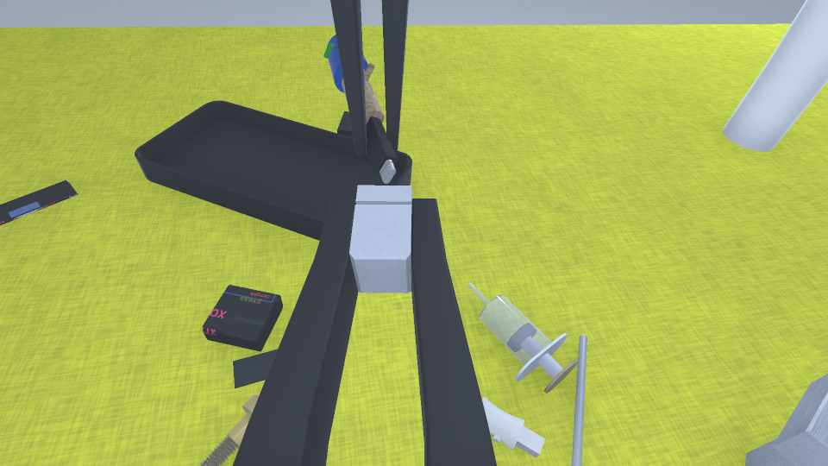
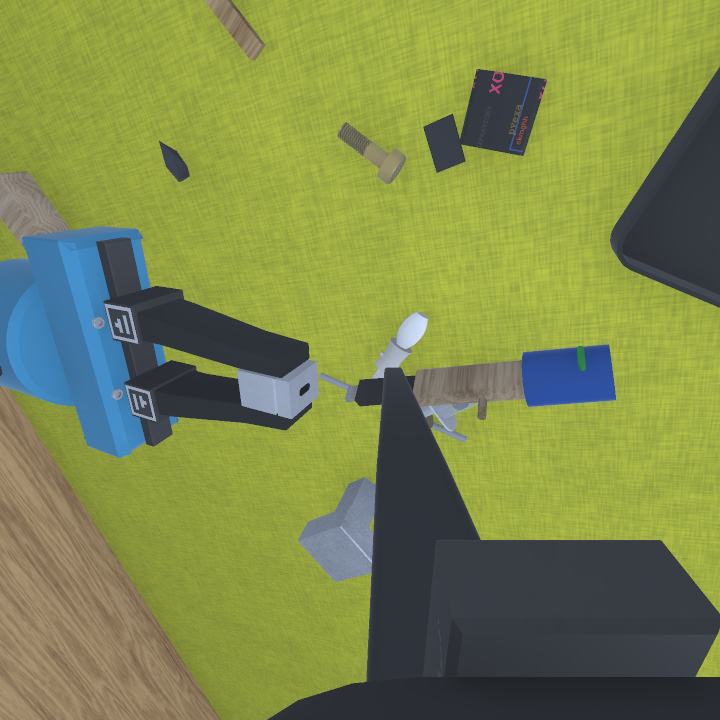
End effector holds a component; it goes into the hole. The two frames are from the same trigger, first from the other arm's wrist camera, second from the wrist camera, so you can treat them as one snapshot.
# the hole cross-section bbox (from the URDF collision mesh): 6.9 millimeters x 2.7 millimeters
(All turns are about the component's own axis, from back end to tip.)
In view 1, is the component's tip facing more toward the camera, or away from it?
toward
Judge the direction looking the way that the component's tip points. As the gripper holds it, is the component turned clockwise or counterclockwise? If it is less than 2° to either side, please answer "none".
counterclockwise
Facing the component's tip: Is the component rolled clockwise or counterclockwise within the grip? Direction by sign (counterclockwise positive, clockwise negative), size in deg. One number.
-31
